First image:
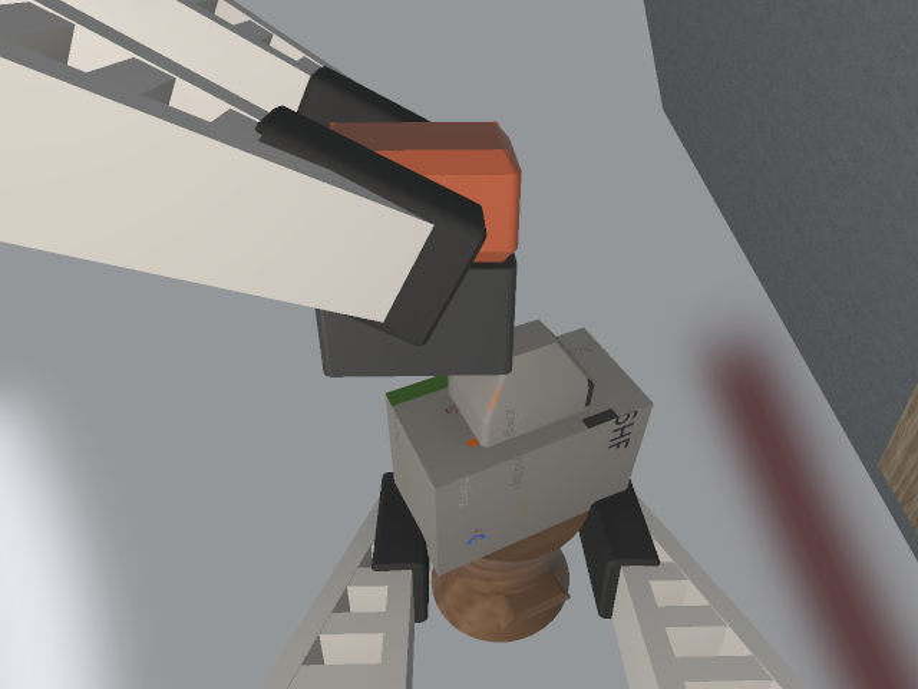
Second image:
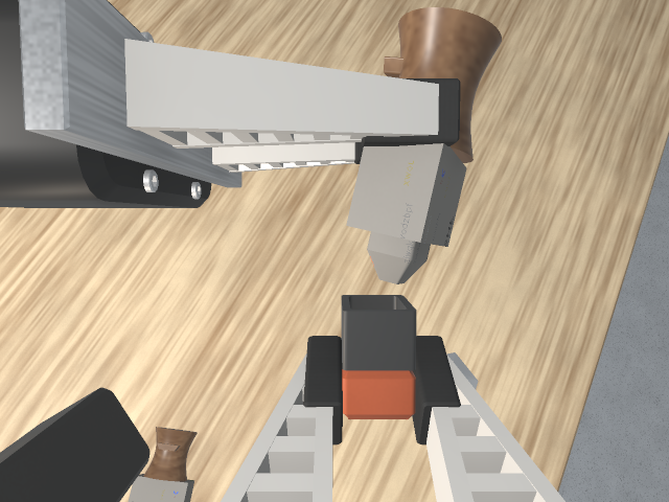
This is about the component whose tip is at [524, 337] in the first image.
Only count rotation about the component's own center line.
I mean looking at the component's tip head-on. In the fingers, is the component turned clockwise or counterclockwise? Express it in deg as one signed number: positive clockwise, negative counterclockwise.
-24
